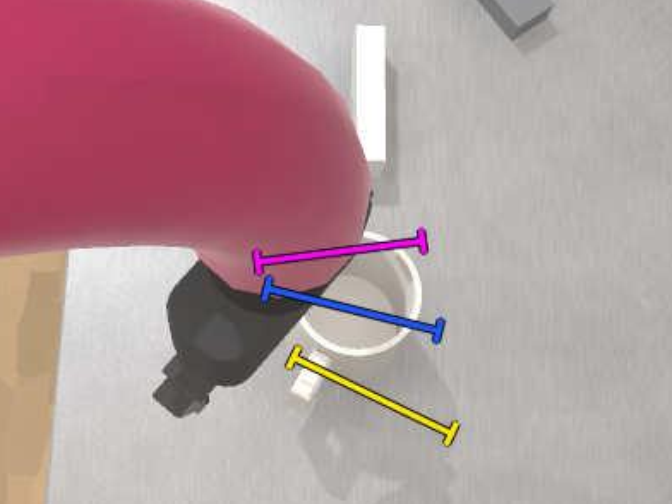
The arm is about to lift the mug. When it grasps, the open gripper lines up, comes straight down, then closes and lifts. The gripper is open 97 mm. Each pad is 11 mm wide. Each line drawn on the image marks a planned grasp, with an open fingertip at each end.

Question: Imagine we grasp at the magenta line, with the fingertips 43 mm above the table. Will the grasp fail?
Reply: Yes
